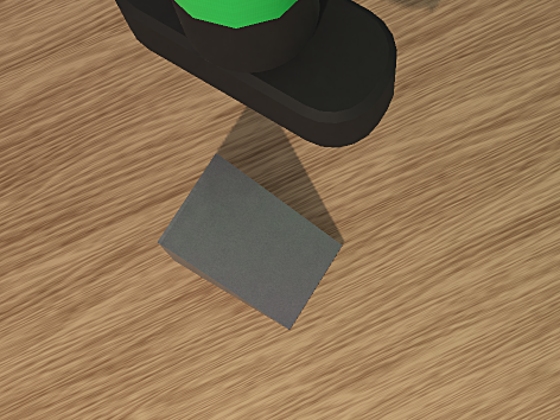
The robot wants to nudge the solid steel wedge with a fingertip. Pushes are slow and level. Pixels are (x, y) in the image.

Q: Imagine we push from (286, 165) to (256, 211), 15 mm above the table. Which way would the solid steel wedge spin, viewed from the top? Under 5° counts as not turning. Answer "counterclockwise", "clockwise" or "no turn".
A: no turn
